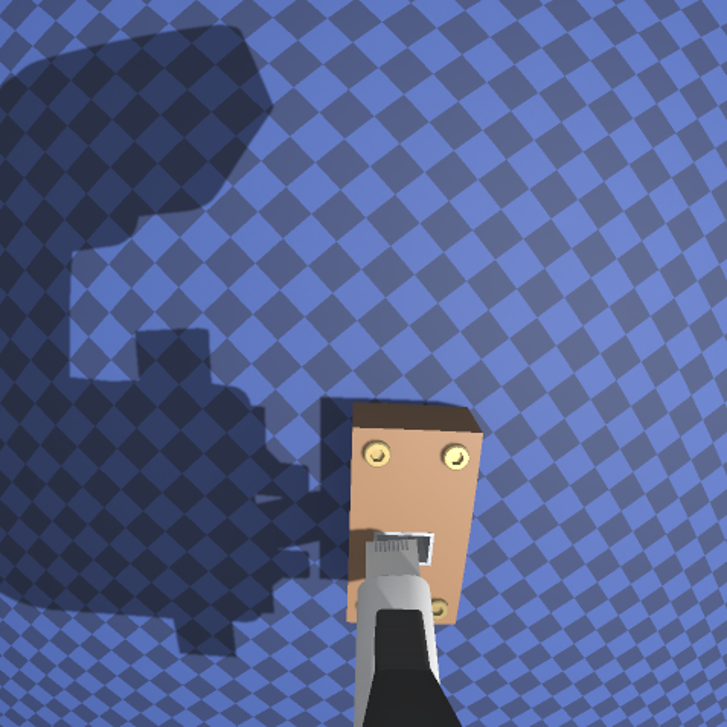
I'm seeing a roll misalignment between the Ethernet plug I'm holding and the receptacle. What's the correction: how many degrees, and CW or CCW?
6.4° CW
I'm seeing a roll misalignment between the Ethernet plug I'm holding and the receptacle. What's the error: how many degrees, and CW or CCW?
6.4° CCW
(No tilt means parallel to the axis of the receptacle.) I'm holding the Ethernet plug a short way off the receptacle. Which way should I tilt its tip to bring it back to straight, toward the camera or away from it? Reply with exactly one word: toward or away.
away
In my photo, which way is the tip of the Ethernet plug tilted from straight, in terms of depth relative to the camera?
Toward the camera
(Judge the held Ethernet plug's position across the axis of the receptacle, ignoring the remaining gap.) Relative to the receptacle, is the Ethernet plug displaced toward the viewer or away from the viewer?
Toward the viewer
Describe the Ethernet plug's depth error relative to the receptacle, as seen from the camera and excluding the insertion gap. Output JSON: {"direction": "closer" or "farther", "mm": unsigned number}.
{"direction": "closer", "mm": 1}
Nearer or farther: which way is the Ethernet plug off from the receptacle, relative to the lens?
Nearer
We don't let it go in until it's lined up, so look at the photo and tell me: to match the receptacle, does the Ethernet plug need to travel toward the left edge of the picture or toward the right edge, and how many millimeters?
Toward the right edge, 3 mm
